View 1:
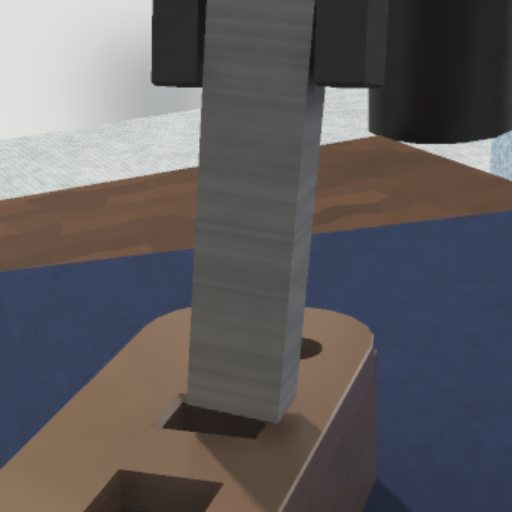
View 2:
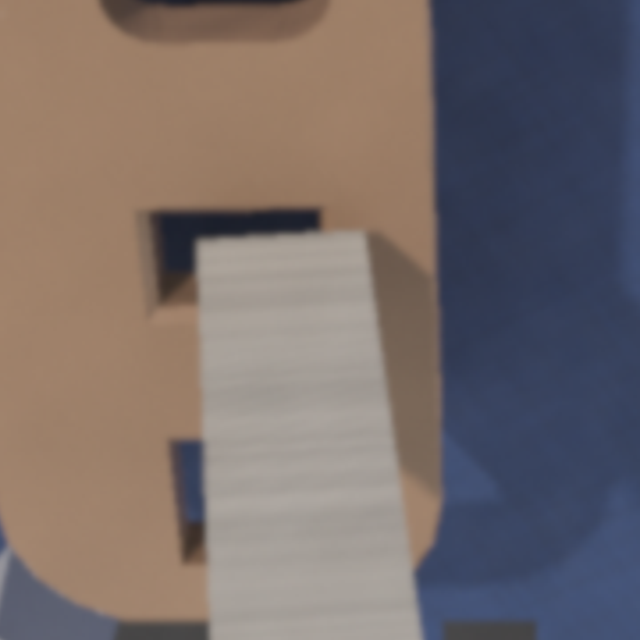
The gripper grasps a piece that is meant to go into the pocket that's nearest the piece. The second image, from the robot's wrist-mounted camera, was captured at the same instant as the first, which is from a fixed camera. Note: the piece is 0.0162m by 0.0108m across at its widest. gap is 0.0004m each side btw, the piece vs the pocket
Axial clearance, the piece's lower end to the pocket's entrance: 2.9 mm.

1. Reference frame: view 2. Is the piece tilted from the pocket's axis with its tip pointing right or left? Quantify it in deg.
left, 6°
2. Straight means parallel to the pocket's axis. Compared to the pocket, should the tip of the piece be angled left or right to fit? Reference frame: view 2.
Right.
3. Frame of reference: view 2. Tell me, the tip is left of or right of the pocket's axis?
right
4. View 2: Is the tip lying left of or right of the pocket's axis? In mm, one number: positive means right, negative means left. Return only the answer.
4.6
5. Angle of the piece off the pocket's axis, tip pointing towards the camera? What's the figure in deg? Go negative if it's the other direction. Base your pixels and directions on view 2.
-1
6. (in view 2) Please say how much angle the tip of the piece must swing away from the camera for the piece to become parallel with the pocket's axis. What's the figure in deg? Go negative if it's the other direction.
-1
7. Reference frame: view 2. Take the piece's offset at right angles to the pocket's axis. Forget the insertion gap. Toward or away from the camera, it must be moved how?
Away from the camera
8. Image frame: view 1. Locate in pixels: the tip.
[241, 401]
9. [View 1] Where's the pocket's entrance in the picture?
[216, 415]
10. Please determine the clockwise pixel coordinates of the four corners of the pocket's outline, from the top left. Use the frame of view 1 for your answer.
[182, 396], [272, 405], [252, 435], [158, 424]
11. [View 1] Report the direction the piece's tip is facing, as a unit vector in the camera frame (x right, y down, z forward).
[-0.03, 0.90, 0.43]
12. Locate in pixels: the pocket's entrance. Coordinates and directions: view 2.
[237, 265]
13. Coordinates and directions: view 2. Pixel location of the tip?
[282, 279]
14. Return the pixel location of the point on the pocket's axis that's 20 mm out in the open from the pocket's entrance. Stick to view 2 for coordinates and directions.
[221, 391]
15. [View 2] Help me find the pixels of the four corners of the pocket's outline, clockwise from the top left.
[147, 219], [320, 216], [325, 311], [157, 314]
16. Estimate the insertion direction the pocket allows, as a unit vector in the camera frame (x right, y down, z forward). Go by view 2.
[0.00, -0.56, 0.83]
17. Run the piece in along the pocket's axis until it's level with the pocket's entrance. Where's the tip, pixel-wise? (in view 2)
[284, 261]
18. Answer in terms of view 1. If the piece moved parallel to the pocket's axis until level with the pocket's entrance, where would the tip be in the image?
[242, 416]
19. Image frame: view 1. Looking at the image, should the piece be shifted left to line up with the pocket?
Yes
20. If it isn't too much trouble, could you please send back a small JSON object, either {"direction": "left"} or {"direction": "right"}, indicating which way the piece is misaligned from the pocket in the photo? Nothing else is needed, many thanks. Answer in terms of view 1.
{"direction": "right"}
